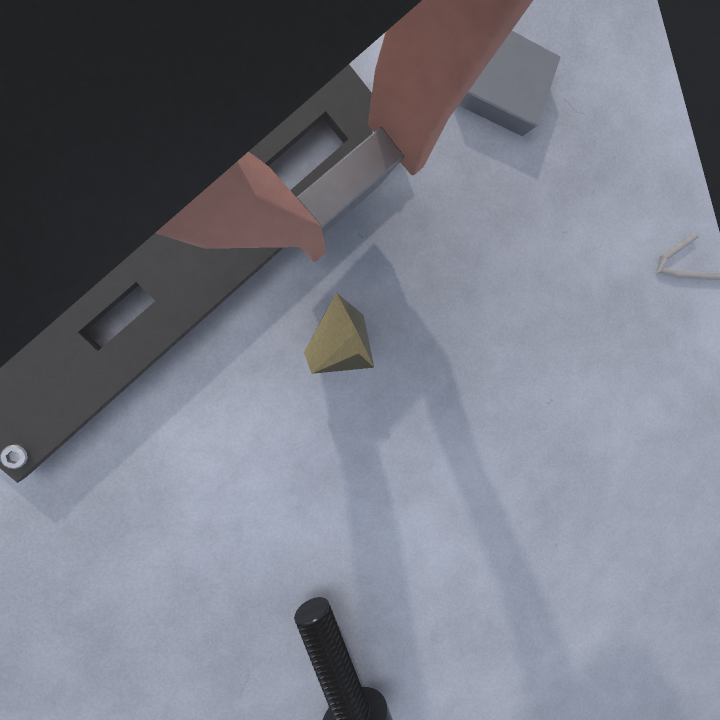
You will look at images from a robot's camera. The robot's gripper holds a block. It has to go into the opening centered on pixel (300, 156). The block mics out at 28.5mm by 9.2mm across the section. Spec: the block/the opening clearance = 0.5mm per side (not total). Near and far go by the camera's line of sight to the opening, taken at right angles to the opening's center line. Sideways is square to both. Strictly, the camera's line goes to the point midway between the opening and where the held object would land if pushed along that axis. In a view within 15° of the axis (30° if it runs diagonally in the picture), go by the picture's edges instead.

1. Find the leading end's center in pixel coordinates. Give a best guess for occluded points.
(333, 204)
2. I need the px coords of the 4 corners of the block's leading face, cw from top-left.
(288, 223), (358, 164), (376, 186), (307, 245)
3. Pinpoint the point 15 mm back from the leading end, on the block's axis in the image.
(343, 188)
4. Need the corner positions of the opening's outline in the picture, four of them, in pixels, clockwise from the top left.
(251, 175), (325, 111), (348, 139), (275, 203)
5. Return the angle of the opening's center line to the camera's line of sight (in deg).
19.3
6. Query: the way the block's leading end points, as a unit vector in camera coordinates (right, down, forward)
[-0.25, -0.03, 0.97]
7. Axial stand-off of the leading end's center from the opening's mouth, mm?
3.9 mm
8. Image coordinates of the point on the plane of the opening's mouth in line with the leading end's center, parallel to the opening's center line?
(331, 207)
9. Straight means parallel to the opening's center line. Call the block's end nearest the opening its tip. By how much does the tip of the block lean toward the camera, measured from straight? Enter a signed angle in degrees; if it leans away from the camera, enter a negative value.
3.0°
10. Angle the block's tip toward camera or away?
away
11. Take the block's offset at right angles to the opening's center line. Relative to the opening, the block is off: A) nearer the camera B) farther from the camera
A
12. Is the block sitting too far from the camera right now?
No
